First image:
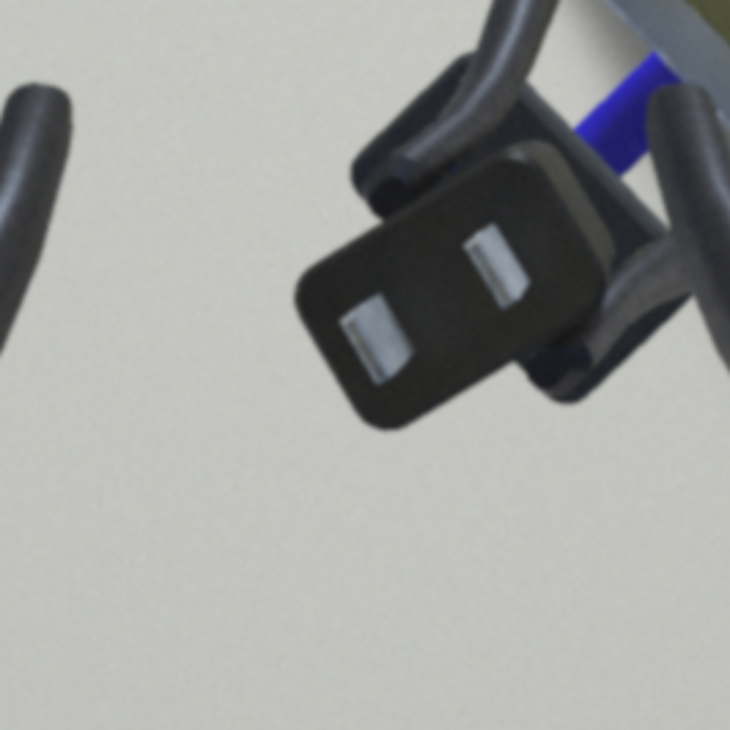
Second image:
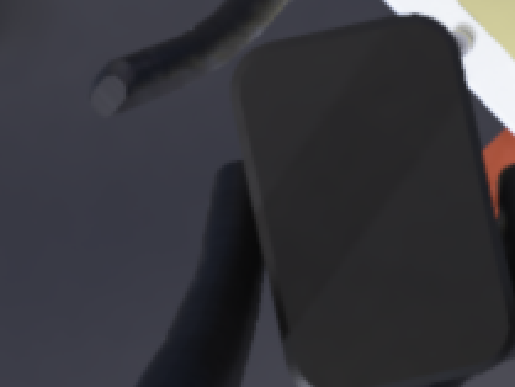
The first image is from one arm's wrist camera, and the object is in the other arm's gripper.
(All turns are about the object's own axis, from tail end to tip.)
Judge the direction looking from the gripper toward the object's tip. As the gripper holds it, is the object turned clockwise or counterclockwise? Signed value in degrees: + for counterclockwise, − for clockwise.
+12
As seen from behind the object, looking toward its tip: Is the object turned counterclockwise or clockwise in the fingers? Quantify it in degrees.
counterclockwise, 12 degrees
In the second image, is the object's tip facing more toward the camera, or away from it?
away
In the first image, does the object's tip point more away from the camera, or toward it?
toward
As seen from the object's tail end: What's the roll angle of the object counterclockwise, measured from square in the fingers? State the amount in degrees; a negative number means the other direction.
+12
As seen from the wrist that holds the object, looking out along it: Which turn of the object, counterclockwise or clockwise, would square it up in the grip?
clockwise
